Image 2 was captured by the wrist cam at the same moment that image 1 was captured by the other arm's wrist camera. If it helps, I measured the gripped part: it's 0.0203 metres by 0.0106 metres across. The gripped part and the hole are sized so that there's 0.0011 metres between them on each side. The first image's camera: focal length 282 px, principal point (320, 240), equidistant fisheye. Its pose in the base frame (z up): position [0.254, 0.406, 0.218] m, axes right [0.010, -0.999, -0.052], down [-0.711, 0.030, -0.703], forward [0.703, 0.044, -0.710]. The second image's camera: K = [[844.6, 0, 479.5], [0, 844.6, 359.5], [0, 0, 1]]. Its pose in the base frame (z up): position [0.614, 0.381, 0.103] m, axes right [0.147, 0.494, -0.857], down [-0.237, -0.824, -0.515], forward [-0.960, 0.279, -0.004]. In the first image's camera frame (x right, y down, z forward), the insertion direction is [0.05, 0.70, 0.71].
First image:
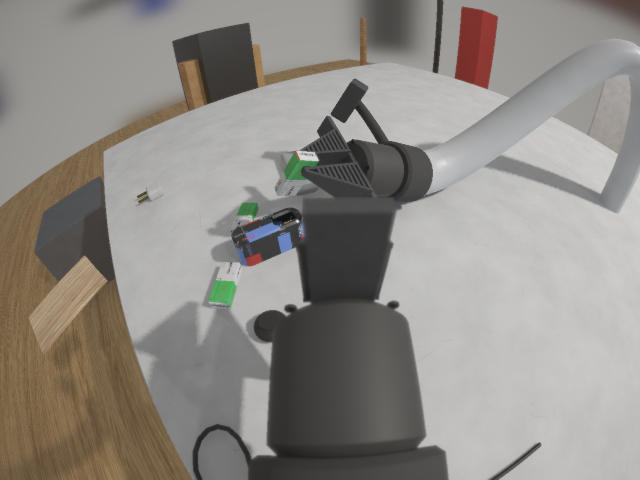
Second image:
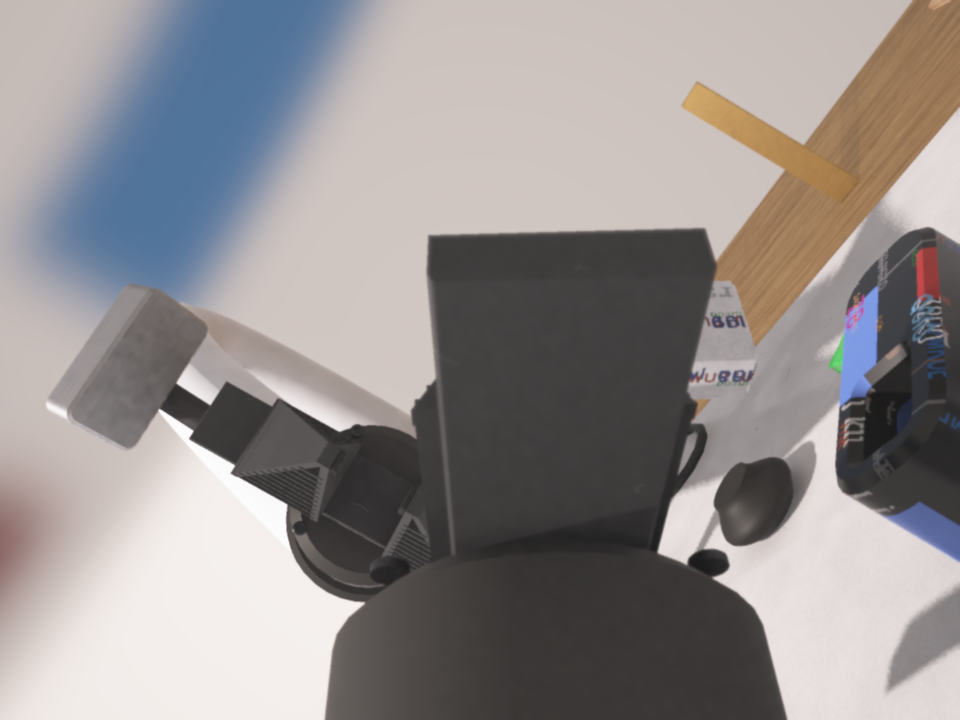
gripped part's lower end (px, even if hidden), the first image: (284, 191)
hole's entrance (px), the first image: (283, 217)
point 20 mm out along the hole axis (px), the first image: (280, 201)
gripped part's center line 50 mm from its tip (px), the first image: (307, 155)
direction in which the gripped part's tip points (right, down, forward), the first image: [-0.47, 0.50, 0.73]
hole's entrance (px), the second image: (879, 402)
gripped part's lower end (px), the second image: (741, 338)
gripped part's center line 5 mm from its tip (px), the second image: (713, 338)
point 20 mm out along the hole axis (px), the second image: (787, 347)
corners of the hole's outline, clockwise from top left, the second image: (857, 385), (903, 346), (904, 422), (853, 461)
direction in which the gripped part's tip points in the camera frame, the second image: [1.00, -0.02, -0.01]
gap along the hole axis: 29.4 mm
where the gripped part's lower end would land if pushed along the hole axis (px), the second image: (879, 421)
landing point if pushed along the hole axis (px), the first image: (288, 215)
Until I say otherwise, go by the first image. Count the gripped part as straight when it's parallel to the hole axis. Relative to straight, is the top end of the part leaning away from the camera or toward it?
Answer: It leans 17 degrees toward the camera.
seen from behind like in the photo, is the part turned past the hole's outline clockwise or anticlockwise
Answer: clockwise
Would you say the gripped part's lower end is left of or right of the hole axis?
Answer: right
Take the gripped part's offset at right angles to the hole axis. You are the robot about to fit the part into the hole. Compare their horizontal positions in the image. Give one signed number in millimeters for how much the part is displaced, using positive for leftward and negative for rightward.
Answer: -5.2 mm
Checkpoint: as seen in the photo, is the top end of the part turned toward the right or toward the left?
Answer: right
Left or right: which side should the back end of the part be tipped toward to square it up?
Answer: Left
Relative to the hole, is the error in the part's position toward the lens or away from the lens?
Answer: Away from the lens
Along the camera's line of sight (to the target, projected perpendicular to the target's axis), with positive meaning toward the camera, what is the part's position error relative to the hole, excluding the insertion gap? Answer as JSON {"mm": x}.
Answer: {"mm": -1.8}
